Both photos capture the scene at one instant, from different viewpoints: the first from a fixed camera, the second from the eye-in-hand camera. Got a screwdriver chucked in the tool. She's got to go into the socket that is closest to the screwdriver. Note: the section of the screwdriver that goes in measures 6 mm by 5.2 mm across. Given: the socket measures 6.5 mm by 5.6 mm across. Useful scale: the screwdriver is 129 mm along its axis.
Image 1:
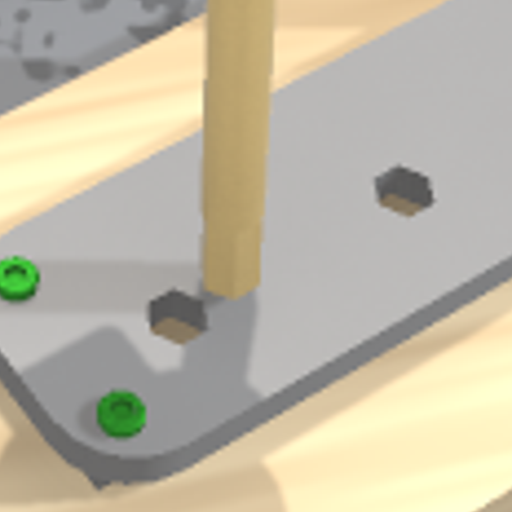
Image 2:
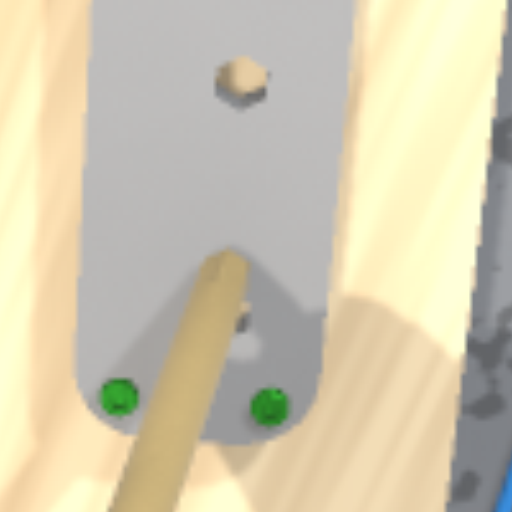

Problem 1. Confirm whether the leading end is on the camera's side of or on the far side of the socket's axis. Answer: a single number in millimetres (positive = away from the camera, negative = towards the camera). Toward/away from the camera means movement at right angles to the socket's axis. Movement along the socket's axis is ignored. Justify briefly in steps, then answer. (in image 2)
Image 2: leading end at (226, 271), socket at (224, 315)
Image 1: leading end at (229, 278), socket at (177, 316)
Let g be the gap along the axis, d the offset away from image 2's camera, and s the offset to the right in image 2
s ≈ 0.2 mm
In image 2 it looks -5.0 mm out along the axis: 0.41 g + 0.91 d = -5.0
In image 1 it looks 4.5 mm out along the axis: 0.56 g - 0.6 d - 0.57 s = 4.5
Solving: g = 1.6 mm, d = -6.2 mm
Answer: -6.2
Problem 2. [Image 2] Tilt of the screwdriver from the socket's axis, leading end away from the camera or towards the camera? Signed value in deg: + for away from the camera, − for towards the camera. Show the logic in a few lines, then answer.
Leading end at (226, 271)
50 mm back along its center line: (157, 467)
If it were straight, that would be at (221, 475)
The difference has a component of 3.7 px towards the camera
At about 9.27 px/mm, that's 3.7 / 9.27 = 0.4 mm
Its back end leans asin(0.4 / 50) = 0° that way
Answer: 0
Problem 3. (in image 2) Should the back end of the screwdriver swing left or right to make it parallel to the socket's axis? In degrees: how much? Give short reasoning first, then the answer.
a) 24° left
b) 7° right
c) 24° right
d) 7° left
Leading end at (226, 271)
50 mm back along its center line: (157, 467)
If it were straight, that would be at (221, 475)
The difference has a component of 64.4 px left
At about 10.49 px/mm, that's 64.4 / 10.49 = 6.1 mm
Its back end leans asin(6.1 / 50) = 7° that way, so its leading end points right
Answer: b
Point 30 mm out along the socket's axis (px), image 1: (206, 123)
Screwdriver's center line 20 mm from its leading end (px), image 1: (235, 134)
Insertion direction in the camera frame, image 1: [-0.01, 0.69, 0.73]
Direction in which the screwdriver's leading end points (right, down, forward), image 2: [0.24, -0.41, 0.88]
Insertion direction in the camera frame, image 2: [0.12, -0.43, 0.90]
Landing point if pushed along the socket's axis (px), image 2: (226, 266)
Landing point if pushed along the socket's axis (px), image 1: (228, 287)
